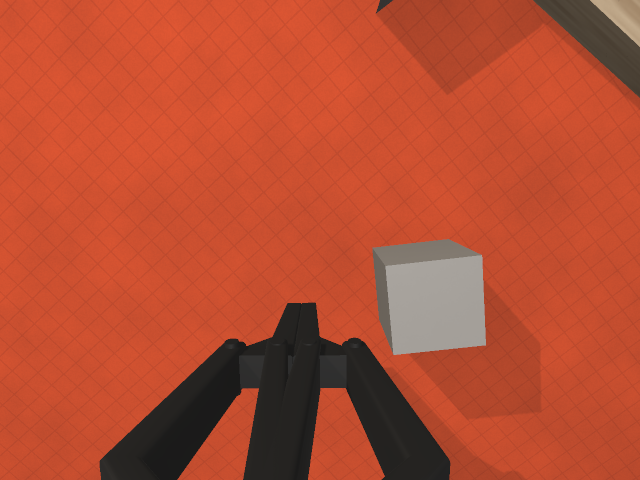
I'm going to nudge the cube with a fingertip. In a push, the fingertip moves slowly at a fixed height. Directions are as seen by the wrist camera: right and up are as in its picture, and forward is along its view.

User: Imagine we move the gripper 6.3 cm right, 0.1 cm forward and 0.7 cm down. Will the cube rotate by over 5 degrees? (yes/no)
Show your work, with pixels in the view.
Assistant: The push goes from (301, 314) to (439, 330).
In the view, it goes mostly right.
The center of mass is at (423, 291). Projected to the push's height, it's at (432, 301).
The push's line passes below the center of mass.
Pushing right, below the center of mass, turns it counterclockwise.
Answer: yes

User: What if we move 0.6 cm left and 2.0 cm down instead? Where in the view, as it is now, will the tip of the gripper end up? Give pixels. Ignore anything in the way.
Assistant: (288, 357)

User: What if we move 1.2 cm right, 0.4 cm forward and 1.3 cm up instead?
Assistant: (327, 285)
